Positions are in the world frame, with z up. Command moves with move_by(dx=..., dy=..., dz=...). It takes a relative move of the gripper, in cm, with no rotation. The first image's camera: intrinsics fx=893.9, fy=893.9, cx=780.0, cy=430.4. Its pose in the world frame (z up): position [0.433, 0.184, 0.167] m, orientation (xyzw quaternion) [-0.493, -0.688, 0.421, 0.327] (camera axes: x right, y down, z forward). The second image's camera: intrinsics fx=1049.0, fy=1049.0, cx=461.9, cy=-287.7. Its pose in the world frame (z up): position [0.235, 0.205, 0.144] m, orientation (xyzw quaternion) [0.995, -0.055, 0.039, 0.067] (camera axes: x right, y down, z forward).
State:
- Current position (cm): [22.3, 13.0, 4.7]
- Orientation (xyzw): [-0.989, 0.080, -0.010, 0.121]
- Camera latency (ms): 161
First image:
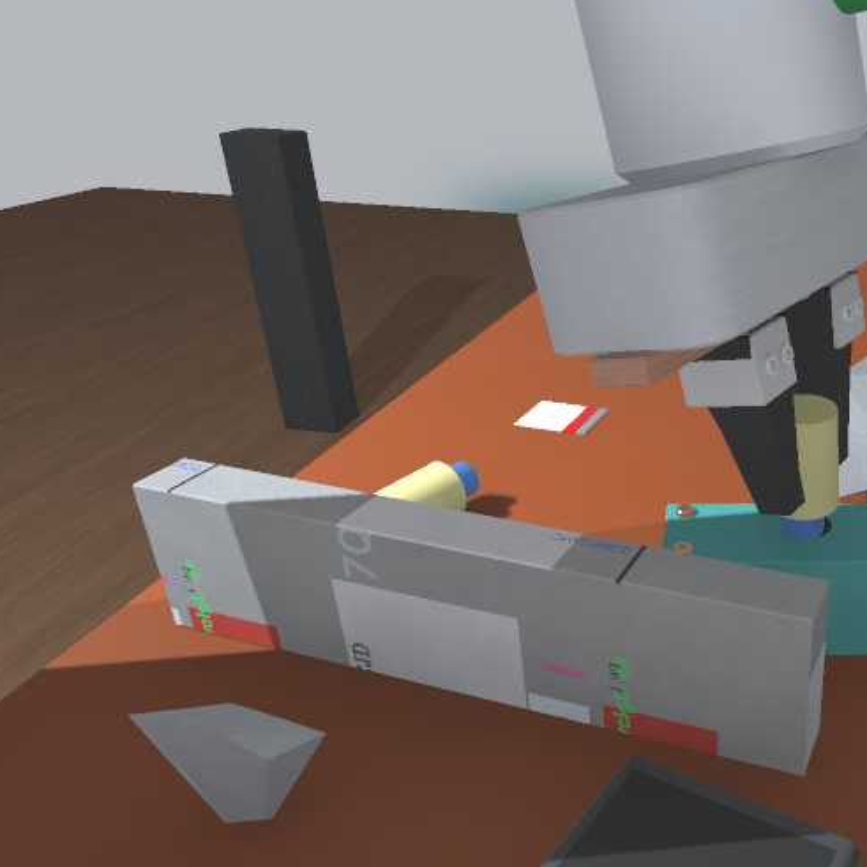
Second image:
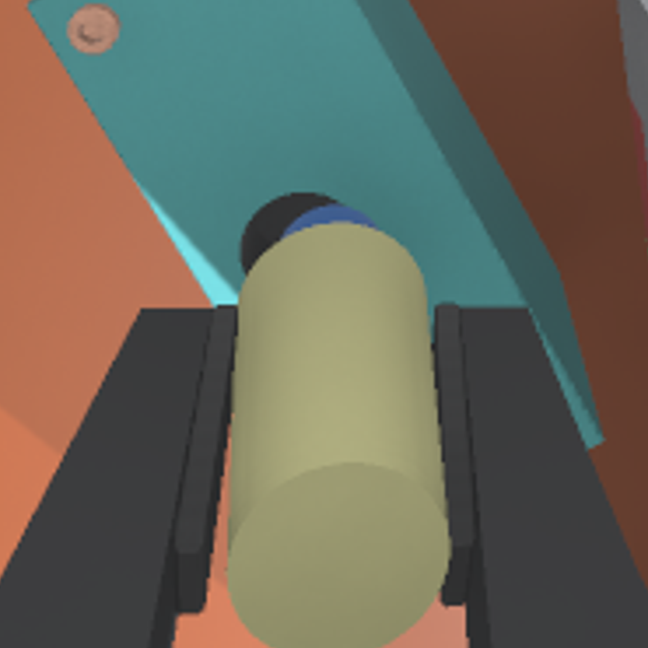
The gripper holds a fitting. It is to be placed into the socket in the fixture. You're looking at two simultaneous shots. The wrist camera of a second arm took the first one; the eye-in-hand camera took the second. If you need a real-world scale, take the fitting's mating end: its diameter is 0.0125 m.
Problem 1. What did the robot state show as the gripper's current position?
[22.3, 13.0, 4.7]

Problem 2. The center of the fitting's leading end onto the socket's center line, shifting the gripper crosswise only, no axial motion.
move_by(dx=-0.3, dy=0.1, dz=0.0)

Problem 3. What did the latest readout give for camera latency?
161 ms
